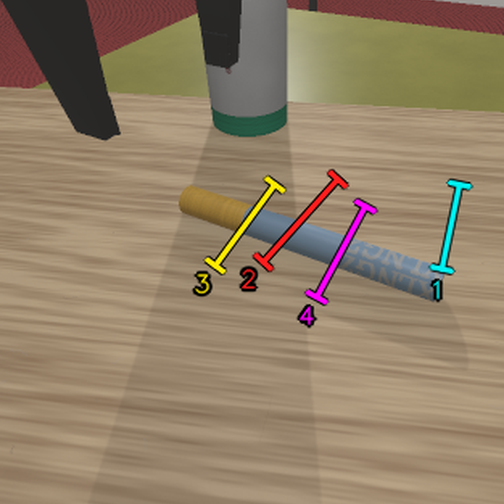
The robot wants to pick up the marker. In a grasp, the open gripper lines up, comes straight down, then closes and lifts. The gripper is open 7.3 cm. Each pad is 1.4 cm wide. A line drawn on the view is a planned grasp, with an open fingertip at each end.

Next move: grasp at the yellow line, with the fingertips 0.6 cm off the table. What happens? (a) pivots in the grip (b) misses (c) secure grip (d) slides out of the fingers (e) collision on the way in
c
